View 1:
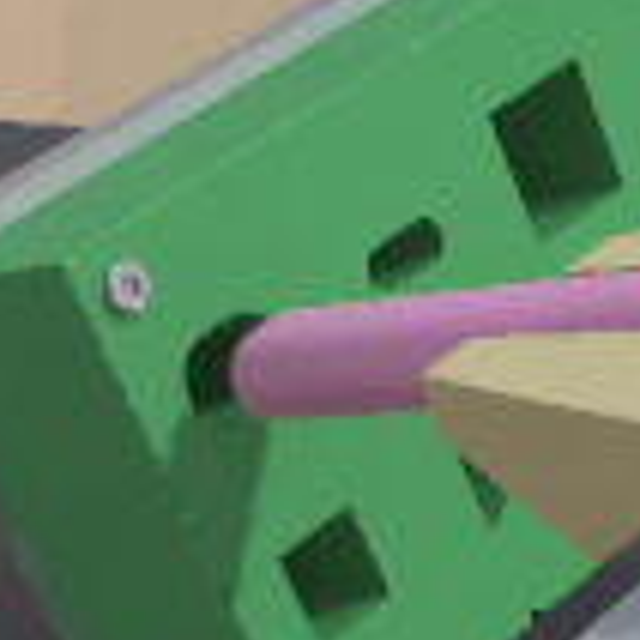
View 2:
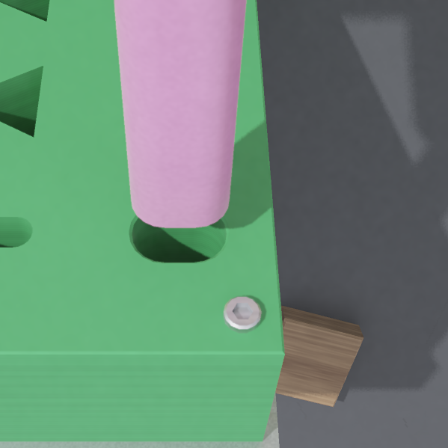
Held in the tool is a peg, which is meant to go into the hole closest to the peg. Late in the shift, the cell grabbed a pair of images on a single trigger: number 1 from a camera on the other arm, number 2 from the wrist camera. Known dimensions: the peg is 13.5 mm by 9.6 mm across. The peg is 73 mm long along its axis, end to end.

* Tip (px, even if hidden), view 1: x=279, y=366
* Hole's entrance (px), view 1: x=237, y=369
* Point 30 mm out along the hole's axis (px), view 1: x=413, y=352
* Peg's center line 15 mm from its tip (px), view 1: x=368, y=358
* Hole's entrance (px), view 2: x=179, y=231
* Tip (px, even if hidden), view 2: x=180, y=200
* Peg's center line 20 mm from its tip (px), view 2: x=180, y=100
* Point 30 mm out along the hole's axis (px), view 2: x=178, y=88
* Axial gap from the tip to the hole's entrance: 7.9 mm
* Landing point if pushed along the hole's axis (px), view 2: x=180, y=232
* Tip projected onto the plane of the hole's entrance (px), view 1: x=236, y=370
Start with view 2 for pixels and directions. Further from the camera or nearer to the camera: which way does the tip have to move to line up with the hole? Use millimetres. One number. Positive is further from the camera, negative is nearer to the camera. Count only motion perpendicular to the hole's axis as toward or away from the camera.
0.0
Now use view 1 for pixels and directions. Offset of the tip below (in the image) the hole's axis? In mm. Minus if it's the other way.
0.0
